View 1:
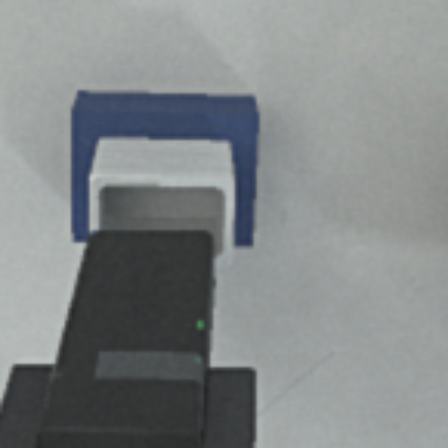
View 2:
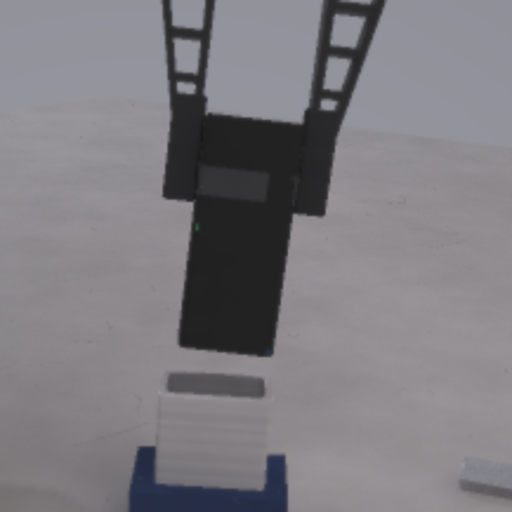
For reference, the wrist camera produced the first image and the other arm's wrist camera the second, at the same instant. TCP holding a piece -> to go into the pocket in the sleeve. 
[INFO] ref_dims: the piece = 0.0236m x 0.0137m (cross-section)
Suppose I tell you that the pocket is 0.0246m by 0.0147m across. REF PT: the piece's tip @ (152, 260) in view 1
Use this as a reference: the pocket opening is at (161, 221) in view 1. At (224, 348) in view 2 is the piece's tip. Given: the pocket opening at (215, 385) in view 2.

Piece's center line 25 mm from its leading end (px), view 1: (139, 341)
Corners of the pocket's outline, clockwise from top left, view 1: (98, 184), (226, 187), (223, 258), (98, 255)
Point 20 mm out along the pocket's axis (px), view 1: (159, 263)
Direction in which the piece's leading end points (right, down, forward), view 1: [0.00, -0.44, 0.90]
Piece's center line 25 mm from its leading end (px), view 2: (237, 247)
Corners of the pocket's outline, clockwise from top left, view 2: (168, 372), (264, 378), (265, 398), (165, 392)
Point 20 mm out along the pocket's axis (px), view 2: (220, 307)
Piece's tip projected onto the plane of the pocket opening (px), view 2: (222, 379)
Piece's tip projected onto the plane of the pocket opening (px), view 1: (153, 243)
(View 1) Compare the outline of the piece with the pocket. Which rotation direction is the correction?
Clockwise
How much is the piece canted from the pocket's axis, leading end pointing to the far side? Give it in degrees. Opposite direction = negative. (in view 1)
-10
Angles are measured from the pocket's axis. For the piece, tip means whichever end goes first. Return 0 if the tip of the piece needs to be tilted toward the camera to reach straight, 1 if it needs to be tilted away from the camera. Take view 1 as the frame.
1
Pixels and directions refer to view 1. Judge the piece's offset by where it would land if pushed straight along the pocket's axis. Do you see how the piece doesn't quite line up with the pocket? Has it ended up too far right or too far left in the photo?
It's ended up too far left.
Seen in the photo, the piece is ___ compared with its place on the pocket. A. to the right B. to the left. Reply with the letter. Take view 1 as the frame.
B
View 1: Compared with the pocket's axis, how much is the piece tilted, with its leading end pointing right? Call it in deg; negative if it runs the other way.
3
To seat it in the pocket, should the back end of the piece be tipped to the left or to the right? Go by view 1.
right
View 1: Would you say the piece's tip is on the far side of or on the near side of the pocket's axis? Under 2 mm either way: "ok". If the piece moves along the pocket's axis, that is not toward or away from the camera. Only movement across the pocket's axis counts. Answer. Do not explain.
Far side
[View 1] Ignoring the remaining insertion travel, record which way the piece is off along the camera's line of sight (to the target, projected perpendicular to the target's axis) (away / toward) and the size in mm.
Away, 5 mm
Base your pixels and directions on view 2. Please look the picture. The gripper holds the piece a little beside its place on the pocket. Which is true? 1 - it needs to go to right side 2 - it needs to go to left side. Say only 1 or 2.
2
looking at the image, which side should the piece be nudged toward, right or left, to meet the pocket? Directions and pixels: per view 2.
left
